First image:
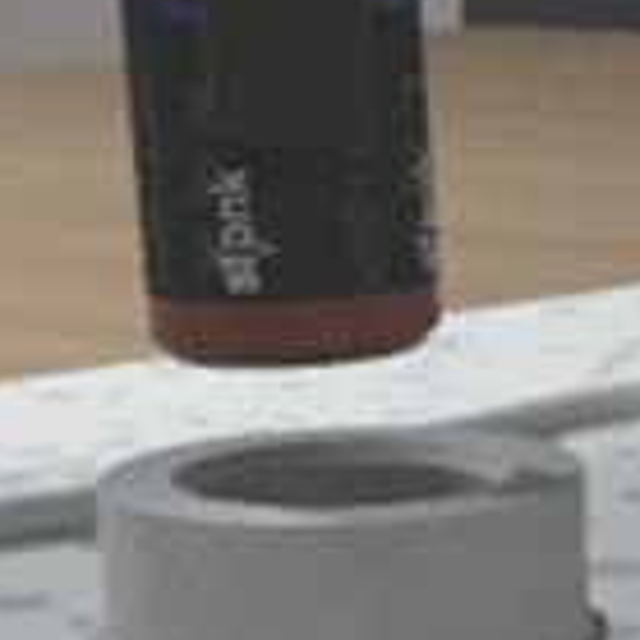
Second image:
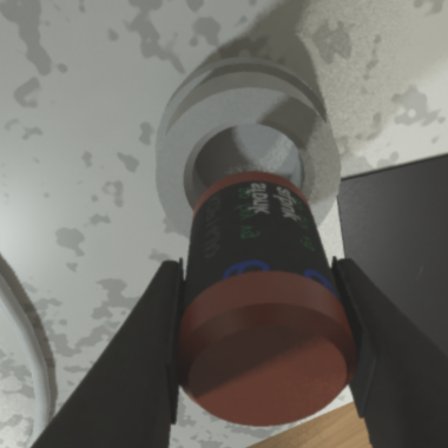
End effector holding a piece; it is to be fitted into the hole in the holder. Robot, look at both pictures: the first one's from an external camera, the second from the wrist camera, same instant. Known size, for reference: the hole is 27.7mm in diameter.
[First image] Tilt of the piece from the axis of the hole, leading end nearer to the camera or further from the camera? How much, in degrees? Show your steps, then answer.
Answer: If it were straight, the piece would be seen about 80° from end-on
It's seen about 81° from end-on
Its tail end leans 81 - 80 = 1° further from the camera, so its leading end points nearer to the camera
Answer: nearer, 1 degree
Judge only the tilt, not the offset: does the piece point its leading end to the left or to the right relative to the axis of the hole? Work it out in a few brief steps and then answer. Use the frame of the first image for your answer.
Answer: Leading end at (299, 350)
10 mm back along its center line: (290, 243)
If it were straight, that would be at (294, 243)
The difference has a component of 3.8 px to the left
At about 11.21 px/mm, that's 3.8 / 11.21 = 0.3 mm
Its tail end leans asin(0.3 / 10) = 2° that way, so its leading end points to the right
Answer: right
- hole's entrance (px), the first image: (345, 471)
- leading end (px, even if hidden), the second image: (251, 220)
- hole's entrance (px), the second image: (249, 182)
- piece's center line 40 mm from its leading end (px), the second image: (266, 367)
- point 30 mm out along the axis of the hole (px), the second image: (259, 253)
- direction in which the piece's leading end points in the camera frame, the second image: [-0.04, -0.56, 0.83]
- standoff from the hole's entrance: 11.7 mm
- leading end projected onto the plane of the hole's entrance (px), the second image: (248, 196)
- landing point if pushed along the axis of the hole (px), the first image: (304, 473)
